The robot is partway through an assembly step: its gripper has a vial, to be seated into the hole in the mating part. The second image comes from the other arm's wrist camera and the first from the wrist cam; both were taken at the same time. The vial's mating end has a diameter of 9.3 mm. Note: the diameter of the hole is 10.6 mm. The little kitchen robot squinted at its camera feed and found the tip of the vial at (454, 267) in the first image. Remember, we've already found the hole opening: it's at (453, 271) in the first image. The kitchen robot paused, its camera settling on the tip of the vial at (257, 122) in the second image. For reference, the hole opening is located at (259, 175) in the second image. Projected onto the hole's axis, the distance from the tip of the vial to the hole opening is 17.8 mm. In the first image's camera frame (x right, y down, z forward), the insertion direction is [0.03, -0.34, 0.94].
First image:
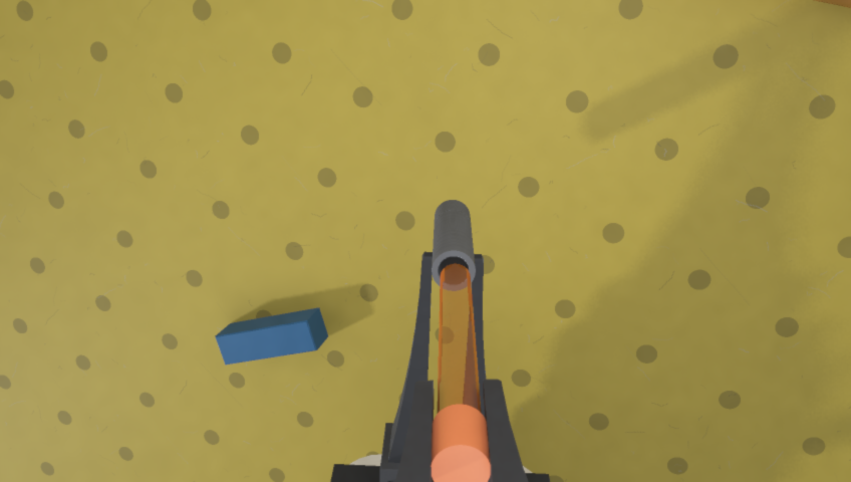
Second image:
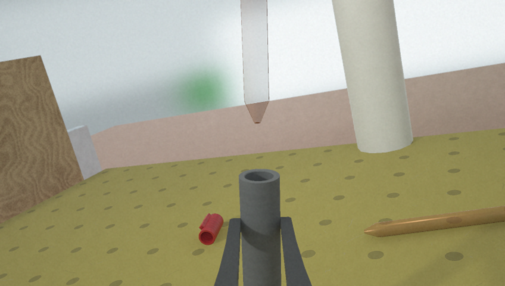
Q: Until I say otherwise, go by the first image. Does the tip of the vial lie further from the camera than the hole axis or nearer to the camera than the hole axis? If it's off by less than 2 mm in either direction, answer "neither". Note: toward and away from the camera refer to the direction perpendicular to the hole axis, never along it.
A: nearer
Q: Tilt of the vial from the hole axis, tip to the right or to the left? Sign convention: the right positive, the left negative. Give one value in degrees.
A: 0
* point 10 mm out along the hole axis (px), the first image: (453, 282)
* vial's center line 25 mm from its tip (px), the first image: (455, 300)
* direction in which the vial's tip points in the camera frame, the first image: [0.03, -0.34, 0.94]
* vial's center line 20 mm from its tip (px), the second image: (255, 68)
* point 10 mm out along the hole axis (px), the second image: (258, 149)
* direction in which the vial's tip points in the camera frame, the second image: [0.03, 0.96, 0.27]
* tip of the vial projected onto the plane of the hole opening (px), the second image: (258, 167)
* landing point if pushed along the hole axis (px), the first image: (454, 247)
